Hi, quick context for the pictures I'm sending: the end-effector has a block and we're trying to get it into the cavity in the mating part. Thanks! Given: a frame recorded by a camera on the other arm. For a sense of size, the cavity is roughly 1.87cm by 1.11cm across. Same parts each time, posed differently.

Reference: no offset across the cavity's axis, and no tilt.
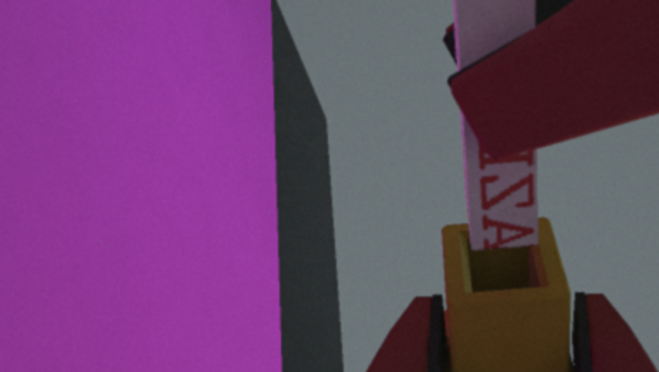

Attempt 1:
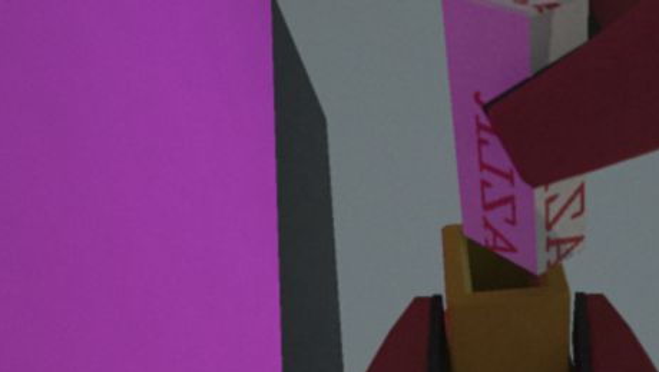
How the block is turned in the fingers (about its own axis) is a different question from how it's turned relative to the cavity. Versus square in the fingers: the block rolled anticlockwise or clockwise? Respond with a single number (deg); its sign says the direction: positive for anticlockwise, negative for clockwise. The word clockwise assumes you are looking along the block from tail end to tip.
+28

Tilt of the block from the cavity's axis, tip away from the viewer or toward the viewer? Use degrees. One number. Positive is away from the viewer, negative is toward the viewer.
+2

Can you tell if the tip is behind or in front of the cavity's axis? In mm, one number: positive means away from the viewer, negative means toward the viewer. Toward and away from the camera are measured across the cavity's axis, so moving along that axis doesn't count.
-5

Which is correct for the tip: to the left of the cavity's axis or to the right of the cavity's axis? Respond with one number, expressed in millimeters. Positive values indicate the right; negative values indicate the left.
+4
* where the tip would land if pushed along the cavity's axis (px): (524,270)

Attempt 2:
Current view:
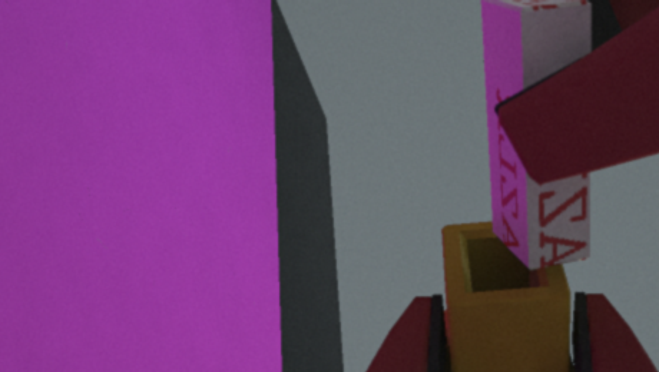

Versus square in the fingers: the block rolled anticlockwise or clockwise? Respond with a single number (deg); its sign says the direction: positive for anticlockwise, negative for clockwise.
+14

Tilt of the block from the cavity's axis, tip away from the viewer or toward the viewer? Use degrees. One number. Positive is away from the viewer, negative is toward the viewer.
-7

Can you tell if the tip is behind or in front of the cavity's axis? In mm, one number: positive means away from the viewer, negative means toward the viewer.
+1

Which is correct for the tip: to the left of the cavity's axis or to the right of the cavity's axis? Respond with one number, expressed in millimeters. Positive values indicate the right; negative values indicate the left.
+6
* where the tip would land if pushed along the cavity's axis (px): (539,253)

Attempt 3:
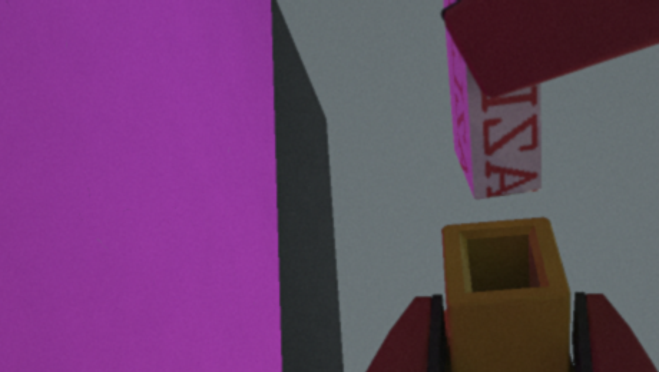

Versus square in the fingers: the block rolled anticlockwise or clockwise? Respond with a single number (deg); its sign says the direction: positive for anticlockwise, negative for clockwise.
+6

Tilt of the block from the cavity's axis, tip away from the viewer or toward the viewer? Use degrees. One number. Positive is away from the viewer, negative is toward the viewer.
+1

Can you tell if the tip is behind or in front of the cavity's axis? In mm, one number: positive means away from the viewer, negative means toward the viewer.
0

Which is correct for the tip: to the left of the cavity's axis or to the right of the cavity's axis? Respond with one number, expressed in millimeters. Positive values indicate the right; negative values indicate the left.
0
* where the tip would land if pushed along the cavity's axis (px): (499,257)

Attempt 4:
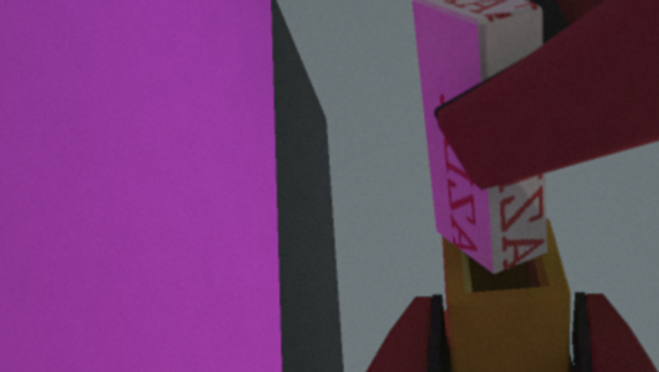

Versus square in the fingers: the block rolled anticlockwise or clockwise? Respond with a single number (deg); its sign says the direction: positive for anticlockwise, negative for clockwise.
+29

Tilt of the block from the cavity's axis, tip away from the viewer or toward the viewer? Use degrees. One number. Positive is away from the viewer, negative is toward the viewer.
0

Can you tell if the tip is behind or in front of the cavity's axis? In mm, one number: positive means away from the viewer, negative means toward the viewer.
0

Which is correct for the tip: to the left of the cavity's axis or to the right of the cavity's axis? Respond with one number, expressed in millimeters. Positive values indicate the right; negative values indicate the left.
-2
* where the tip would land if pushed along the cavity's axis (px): (490,258)

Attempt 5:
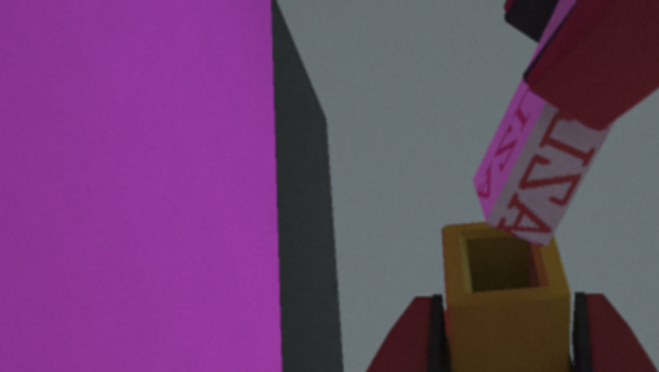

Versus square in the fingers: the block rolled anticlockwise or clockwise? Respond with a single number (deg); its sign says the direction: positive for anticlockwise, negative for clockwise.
-3

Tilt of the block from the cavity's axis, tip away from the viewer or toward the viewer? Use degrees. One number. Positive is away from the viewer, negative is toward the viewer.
-9

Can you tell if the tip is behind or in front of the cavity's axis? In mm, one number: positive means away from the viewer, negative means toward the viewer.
-4

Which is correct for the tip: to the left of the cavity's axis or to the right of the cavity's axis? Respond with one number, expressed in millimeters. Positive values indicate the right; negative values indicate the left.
+1
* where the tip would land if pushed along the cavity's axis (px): (508,268)

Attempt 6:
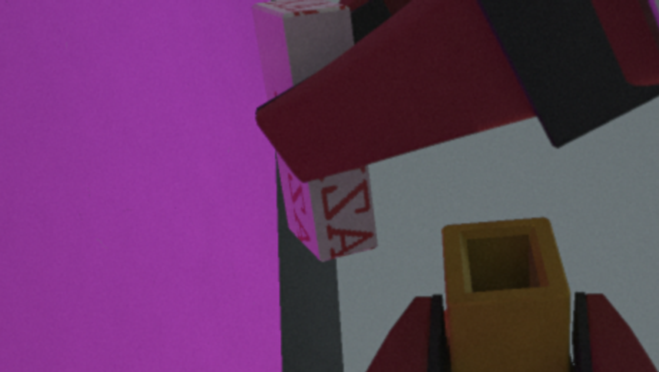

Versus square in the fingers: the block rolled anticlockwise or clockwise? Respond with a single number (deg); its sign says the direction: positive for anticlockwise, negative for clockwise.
+24

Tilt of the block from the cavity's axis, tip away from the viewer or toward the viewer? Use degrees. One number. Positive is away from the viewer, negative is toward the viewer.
-7

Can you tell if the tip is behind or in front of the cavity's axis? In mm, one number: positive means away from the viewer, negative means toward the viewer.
+10

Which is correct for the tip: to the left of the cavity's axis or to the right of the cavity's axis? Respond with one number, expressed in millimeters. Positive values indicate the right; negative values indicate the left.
-29
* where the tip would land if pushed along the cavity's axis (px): (333,246)

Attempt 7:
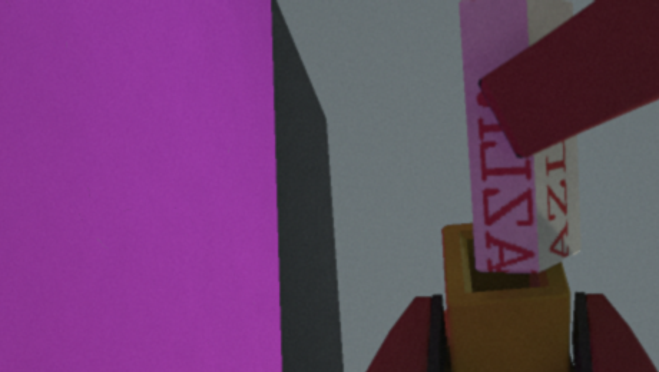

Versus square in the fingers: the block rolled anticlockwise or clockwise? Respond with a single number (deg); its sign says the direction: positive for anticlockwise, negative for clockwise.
-29

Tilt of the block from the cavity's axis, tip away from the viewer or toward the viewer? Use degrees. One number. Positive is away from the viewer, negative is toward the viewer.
-21

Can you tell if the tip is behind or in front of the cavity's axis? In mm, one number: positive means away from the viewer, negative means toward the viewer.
-8

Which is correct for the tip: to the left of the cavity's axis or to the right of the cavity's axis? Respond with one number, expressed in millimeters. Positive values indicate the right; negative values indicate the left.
+5
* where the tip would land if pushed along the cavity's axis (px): (531,281)
